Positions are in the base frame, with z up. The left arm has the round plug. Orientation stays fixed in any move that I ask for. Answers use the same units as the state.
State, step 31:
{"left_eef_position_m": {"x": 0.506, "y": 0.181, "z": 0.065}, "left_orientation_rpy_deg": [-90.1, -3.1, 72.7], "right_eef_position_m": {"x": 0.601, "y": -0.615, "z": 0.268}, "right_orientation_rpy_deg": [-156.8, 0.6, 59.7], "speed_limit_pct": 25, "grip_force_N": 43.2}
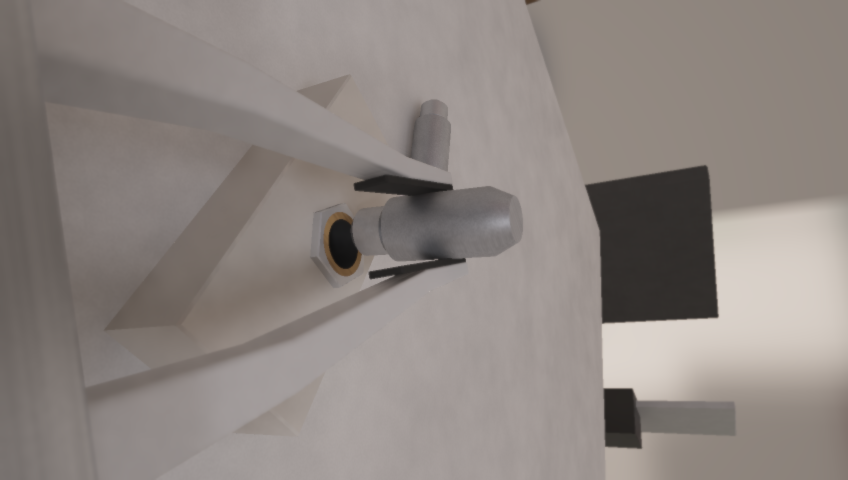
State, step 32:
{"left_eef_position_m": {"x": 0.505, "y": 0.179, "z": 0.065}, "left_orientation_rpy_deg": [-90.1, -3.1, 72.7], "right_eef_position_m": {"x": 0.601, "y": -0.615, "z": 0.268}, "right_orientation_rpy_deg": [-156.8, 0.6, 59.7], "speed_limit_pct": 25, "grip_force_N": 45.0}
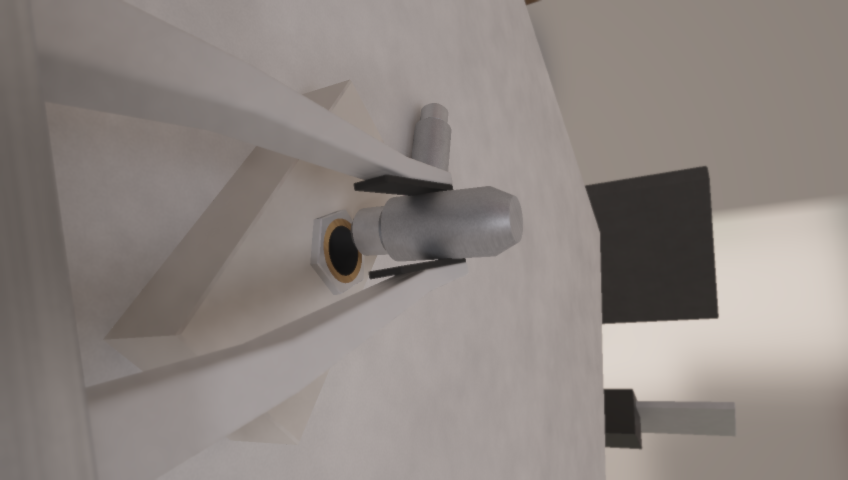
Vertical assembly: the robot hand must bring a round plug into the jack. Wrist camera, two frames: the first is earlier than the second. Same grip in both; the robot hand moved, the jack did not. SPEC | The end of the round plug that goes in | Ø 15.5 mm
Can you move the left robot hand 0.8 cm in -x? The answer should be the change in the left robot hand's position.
{"x": -0.008, "y": 0.000, "z": 0.000}
